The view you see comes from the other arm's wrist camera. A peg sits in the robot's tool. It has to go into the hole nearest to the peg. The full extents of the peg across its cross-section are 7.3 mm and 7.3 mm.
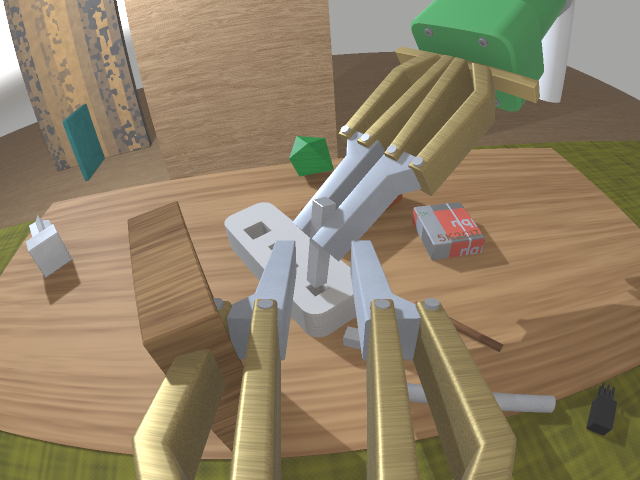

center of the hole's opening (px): x=317, y=287
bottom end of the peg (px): x=316, y=282
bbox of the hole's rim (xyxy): [306, 279, 328, 295]
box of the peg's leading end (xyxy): [306, 275, 326, 288]
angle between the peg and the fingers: 48 degrees
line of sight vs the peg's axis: 50 degrees
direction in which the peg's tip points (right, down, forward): [-0.08, 0.83, 0.55]
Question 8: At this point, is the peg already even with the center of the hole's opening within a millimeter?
no
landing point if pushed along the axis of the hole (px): x=317, y=287
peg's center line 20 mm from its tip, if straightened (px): x=313, y=252
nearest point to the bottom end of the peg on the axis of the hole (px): x=316, y=282
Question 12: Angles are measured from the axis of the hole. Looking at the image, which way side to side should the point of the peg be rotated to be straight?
Right
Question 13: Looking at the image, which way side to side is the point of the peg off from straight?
Left
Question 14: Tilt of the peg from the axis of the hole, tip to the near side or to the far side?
near side
